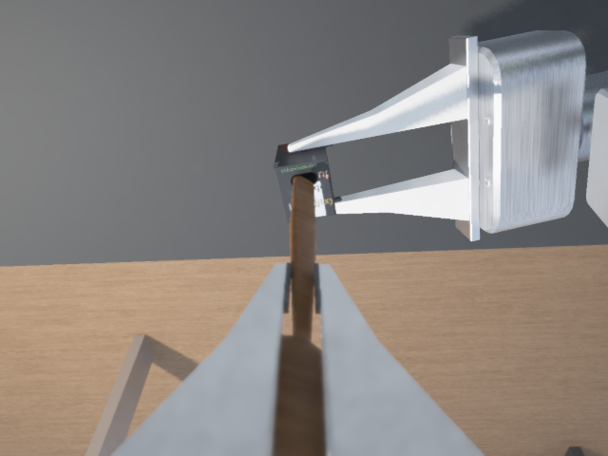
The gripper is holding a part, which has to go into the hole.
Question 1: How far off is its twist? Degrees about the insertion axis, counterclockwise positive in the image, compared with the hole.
-38.2
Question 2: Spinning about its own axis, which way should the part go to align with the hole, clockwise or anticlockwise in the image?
It should go anticlockwise.
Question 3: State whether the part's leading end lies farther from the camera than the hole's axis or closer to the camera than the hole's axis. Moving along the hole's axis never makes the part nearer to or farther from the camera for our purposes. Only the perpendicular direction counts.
Closer
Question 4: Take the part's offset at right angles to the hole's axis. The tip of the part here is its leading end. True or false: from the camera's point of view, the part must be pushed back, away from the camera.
True
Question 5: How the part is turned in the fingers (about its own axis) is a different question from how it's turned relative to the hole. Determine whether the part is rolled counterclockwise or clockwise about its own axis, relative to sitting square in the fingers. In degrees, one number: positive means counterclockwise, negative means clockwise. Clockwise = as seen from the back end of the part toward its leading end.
-26.8
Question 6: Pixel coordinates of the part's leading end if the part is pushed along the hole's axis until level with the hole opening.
(303, 176)
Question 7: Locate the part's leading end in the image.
(303, 180)
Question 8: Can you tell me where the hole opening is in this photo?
(304, 180)
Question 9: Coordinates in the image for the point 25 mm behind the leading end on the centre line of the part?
(303, 199)
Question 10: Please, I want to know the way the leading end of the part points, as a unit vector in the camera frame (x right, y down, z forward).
[0.00, -0.43, 0.90]
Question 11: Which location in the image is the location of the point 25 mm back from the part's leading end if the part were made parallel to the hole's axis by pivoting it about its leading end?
(303, 199)
